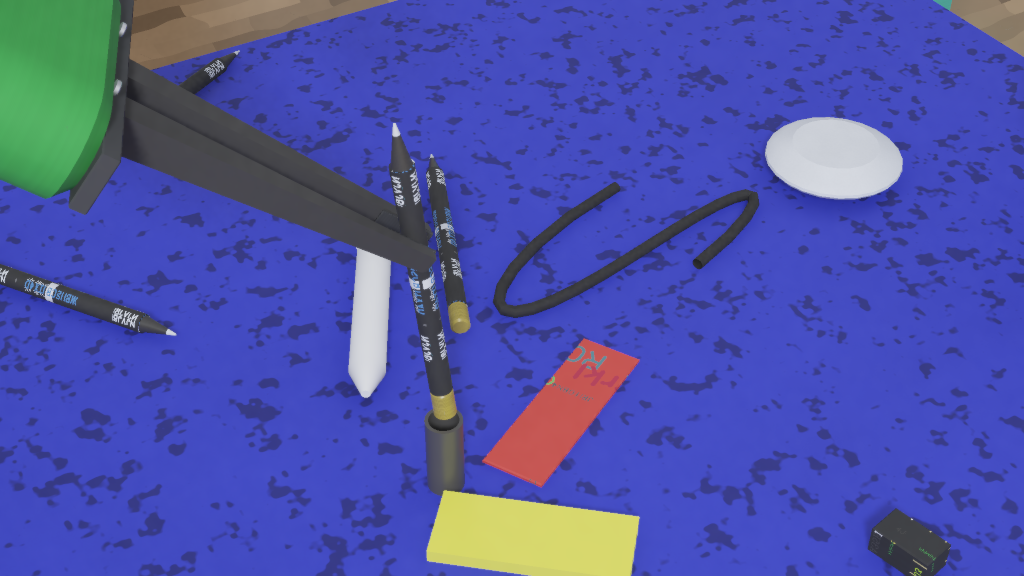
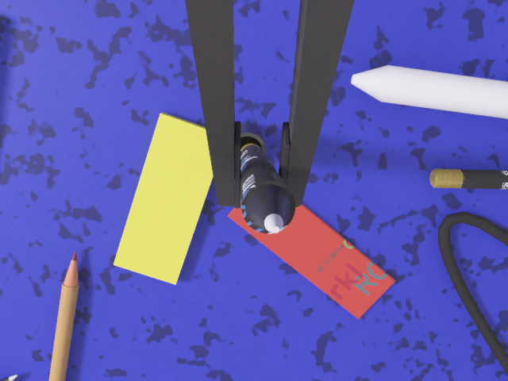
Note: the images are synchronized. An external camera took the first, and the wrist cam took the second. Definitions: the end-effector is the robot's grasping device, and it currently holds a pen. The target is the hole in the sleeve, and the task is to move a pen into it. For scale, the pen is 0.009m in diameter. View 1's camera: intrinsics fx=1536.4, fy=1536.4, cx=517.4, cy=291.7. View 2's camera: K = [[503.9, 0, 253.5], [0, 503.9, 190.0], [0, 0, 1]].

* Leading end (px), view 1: [445, 413]
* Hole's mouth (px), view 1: [443, 419]
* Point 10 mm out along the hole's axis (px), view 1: [443, 401]
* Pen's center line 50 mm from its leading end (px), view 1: [428, 315]
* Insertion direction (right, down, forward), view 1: [0.00, 0.77, 0.64]
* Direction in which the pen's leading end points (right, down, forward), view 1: [0.10, 0.76, 0.64]
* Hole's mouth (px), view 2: [247, 151]
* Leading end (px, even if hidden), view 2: [251, 154]
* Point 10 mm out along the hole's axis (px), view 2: [247, 155]
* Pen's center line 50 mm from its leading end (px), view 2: [255, 167]
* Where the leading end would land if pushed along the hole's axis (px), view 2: [251, 153]
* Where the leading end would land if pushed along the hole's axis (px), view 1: [445, 416]
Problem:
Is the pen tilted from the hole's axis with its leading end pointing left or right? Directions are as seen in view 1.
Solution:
Right
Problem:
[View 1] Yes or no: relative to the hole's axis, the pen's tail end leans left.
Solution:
Yes
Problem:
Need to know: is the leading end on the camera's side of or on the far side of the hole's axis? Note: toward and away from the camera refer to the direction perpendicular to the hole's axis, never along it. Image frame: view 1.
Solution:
Far side
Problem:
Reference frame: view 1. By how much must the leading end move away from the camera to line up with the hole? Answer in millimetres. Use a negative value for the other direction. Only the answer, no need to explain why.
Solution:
-2
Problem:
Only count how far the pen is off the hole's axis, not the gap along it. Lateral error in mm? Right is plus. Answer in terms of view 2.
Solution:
1 mm
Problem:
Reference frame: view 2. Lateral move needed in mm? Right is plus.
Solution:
-1 mm
